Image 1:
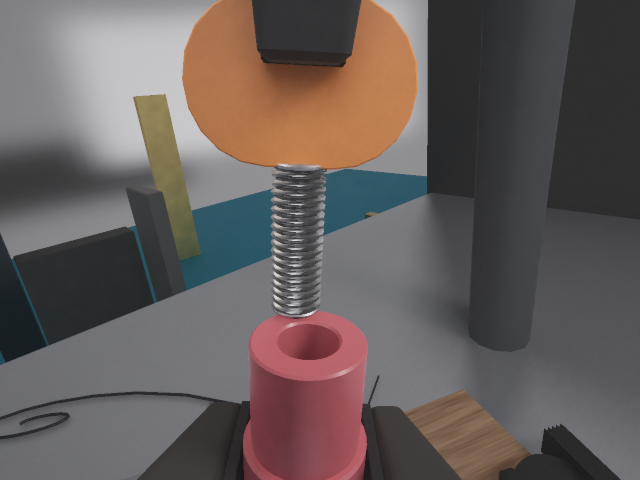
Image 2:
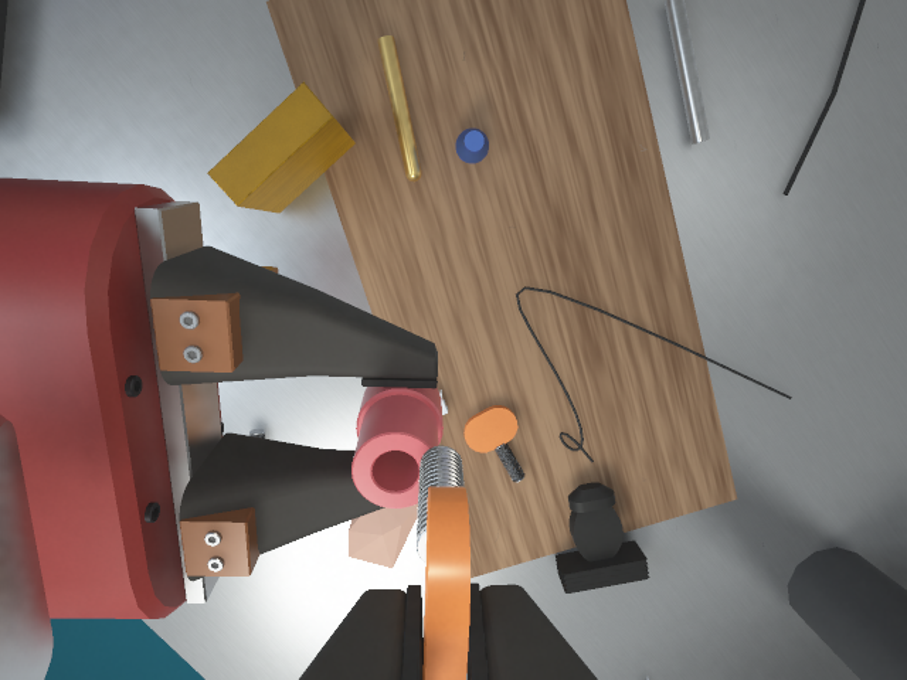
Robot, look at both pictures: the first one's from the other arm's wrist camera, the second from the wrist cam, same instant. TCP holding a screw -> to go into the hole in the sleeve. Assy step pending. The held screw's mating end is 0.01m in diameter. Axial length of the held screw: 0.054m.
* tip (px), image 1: (295, 306)
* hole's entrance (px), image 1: (308, 338)
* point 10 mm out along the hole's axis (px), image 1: (310, 286)
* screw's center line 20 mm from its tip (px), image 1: (298, 209)
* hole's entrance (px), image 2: (395, 472)
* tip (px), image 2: (441, 463)
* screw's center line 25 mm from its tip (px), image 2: (442, 534)
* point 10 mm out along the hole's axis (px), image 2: (393, 497)
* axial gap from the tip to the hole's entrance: 0.4 mm
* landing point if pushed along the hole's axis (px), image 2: (440, 462)
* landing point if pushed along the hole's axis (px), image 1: (295, 308)
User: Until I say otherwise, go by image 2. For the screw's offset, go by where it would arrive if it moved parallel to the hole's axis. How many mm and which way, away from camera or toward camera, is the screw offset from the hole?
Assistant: 2.7 mm toward the camera.
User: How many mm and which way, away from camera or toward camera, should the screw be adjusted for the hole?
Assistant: 2.7 mm away from the camera.
